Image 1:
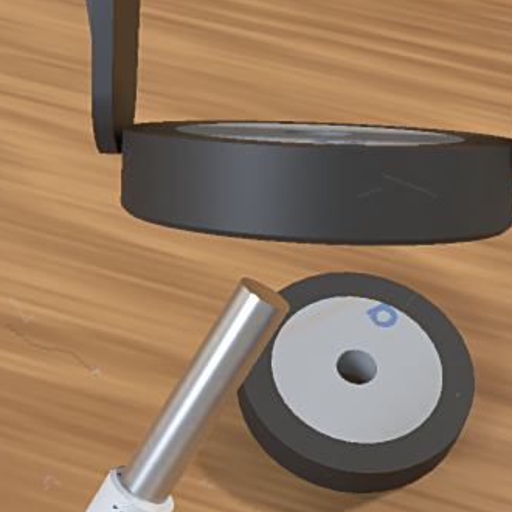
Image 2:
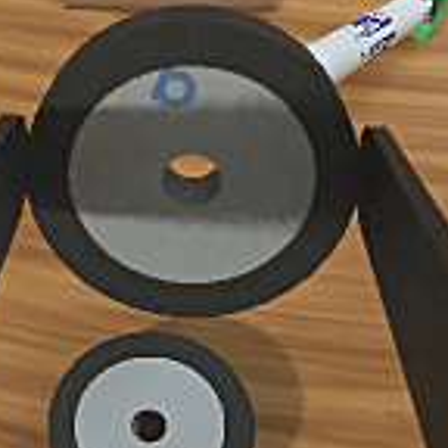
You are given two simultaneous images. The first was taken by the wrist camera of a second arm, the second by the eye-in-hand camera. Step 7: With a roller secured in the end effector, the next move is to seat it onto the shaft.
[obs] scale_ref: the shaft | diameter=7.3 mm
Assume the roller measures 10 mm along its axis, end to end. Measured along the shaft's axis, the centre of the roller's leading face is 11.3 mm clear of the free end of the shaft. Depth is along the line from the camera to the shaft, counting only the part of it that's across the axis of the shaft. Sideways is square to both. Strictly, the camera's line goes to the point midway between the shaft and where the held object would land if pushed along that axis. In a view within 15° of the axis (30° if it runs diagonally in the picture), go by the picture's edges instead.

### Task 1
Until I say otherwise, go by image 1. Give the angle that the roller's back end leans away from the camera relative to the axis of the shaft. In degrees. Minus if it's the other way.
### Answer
2

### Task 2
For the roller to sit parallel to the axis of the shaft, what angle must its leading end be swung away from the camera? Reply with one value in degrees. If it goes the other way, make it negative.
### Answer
2

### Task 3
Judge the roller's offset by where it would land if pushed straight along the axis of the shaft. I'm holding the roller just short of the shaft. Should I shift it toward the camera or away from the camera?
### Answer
I should shift it toward the camera.

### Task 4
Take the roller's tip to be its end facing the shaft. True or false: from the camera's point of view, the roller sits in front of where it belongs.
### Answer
False

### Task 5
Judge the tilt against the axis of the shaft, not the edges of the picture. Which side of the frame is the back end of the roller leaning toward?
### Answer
Left

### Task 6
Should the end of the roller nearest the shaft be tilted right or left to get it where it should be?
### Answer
left
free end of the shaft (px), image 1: [265, 293]
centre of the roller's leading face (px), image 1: [312, 215]
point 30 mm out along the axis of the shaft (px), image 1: [393, 89]
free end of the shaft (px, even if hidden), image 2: [226, 118]
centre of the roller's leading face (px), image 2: [192, 153]
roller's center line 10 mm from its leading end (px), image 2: [192, 179]
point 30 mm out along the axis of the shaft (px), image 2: [127, 171]
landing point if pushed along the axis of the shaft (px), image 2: [225, 134]
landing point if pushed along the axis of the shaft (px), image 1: [266, 287]

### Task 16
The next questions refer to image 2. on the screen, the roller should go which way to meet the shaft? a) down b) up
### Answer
b

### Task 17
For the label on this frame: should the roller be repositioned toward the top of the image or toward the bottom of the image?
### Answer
Top

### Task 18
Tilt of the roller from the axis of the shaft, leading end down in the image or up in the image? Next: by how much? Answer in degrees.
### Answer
up, 19 deg
